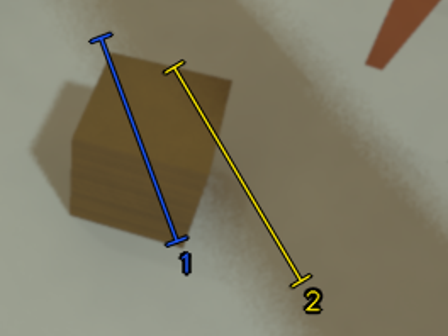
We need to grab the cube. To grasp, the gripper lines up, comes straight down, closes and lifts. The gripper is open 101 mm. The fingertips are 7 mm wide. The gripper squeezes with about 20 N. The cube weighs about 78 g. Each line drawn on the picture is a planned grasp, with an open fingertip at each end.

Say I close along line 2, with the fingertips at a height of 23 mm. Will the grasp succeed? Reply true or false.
false
